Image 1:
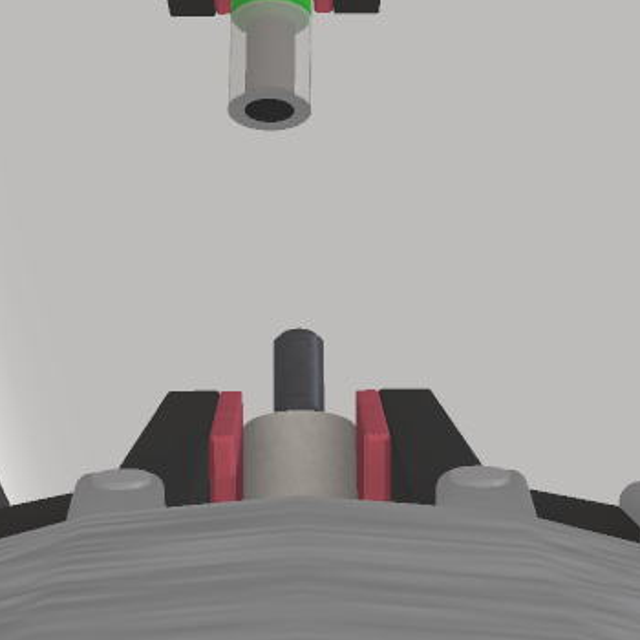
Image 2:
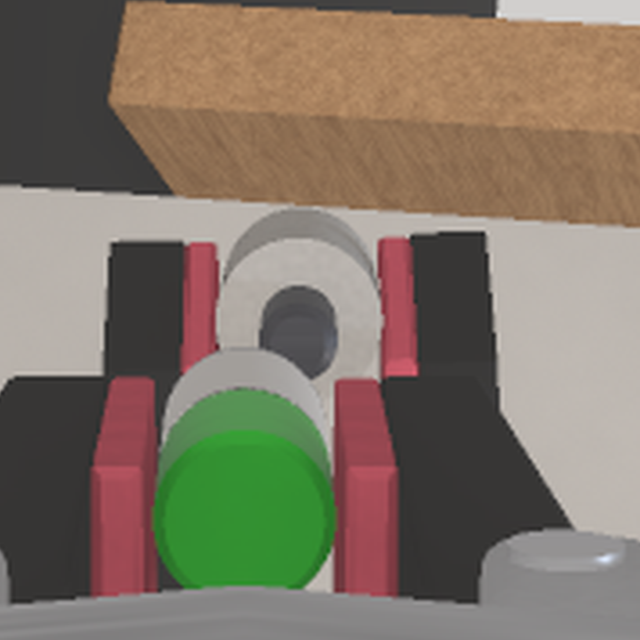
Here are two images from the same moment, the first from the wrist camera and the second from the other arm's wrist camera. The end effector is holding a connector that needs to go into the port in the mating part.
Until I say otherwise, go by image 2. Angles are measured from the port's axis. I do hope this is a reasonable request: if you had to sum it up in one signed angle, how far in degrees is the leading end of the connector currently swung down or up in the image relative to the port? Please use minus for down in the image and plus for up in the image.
+1.9°
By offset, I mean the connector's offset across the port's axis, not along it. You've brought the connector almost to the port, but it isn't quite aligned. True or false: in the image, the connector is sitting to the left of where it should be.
False
